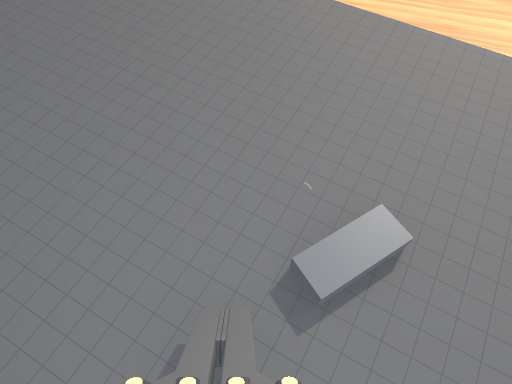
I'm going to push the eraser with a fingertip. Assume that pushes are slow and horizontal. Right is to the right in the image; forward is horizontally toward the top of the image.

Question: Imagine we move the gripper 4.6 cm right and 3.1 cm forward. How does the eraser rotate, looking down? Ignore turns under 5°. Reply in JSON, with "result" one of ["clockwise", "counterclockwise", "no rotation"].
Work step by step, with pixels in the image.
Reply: The push goes from [225, 320] to [322, 253].
In the image, it goes mostly right.
The center of mass is at [350, 252].
The push's line passes above the center of mass.
Pushing right, above the center of mass, turns it clockwise.
Answer: {"result": "clockwise"}
